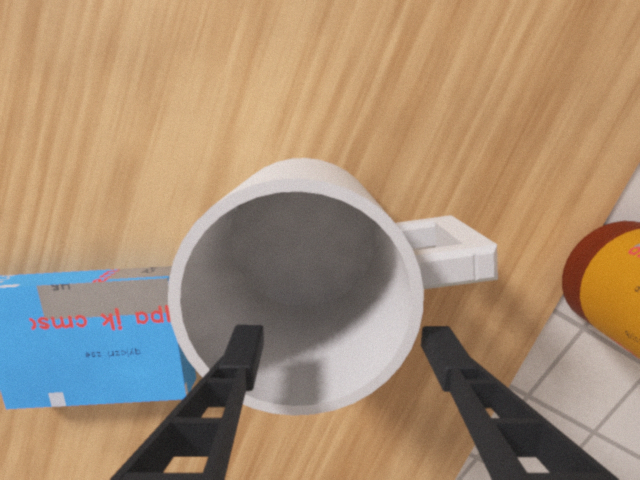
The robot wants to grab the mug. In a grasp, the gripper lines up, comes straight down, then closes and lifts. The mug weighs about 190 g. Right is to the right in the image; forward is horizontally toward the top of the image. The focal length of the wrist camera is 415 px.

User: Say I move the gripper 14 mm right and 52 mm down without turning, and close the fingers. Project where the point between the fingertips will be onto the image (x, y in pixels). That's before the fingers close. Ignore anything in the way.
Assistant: (365, 280)

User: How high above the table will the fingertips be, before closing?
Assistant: 19 mm

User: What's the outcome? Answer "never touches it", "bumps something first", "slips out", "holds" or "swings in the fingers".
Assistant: holds

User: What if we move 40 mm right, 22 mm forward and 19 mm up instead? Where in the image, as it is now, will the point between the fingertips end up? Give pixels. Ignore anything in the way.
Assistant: (497, 295)

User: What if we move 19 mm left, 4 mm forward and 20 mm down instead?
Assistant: (288, 299)

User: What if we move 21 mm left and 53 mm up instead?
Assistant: (254, 465)

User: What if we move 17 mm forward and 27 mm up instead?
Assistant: (350, 327)

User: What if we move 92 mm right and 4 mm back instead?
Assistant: (622, 344)

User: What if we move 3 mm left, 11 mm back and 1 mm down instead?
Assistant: (333, 362)

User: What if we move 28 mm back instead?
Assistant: (341, 409)

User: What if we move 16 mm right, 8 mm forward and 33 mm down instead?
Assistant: (378, 277)
